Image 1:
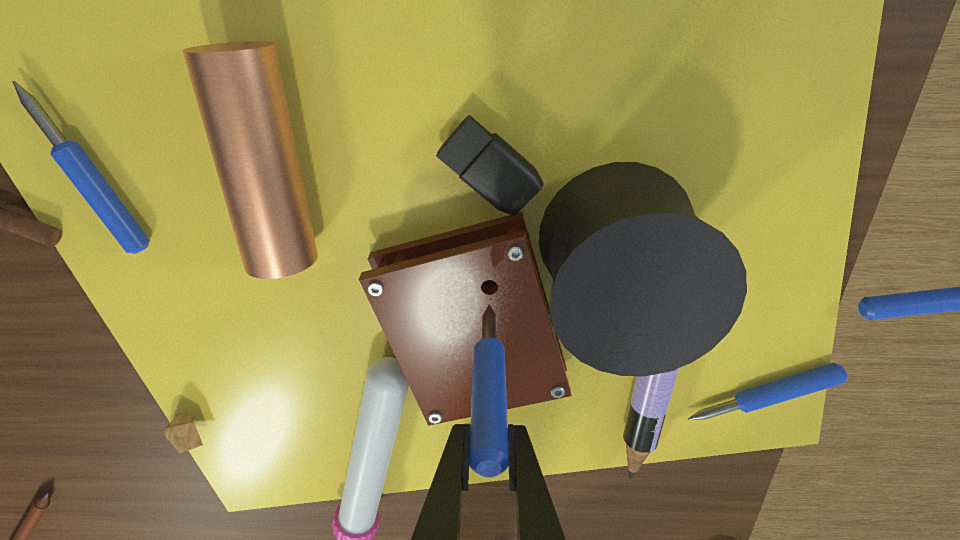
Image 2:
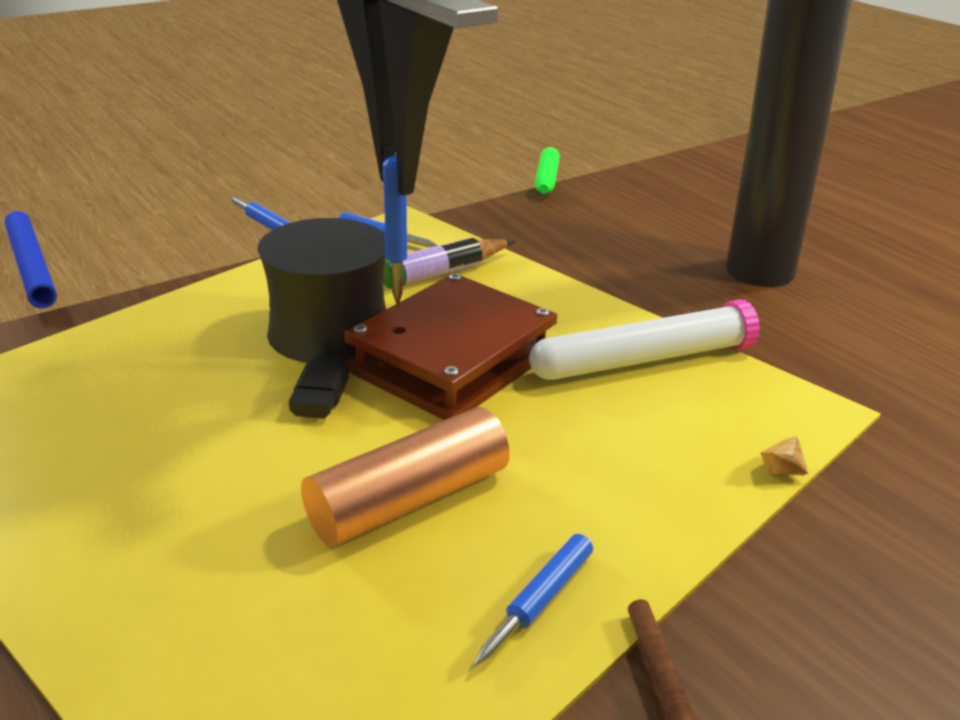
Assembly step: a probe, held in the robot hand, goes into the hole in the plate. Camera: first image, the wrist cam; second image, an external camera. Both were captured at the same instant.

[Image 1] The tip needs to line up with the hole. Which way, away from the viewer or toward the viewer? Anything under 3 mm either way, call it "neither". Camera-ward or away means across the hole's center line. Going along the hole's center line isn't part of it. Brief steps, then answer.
Image 1: tip at (489,305), hole at (489,287)
Image 2: tip at (397,306), hole at (398,330)
Let g be the gap along the axis, d the offset away from image 1's camera, and s the offset to the right in image 1
s ≈ 0.0 mm
In image 1 it looks 6.8 mm out along the axis: 0.52 g + 0.85 d = 6.8
In image 2 it looks 11.5 mm out along the axis: 0.86 g + 0.26 d + 0.44 s = 11.5
Solving: g = 13.4 mm, d = -0.2 mm
Answer: neither
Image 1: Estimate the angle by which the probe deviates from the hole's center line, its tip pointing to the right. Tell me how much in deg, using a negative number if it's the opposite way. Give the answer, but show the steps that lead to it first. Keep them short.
Tip at (489,305)
50 mm back along its center line: (489,398)
If it were straight, that would be at (488,398)
The difference has a component of 0.5 px to the right
At about 3.35 px/mm, that's 0.5 / 3.35 = 0.1 mm
Its back end leans asin(0.1 / 50) = 0° that way
Answer: 0
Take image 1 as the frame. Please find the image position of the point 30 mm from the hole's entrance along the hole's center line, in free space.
(489,331)
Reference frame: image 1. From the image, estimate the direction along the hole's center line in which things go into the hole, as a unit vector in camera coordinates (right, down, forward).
[0.02, -0.48, 0.88]
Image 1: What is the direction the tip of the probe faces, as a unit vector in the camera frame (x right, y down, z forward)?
[0.02, -0.48, 0.88]
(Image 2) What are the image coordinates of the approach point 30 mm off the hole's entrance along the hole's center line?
(397,276)
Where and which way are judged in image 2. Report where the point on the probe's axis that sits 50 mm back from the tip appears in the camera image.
(395,212)
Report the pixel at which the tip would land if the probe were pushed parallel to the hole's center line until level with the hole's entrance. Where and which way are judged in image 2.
(398,330)
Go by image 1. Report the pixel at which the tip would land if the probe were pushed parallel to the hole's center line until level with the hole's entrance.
(489,286)
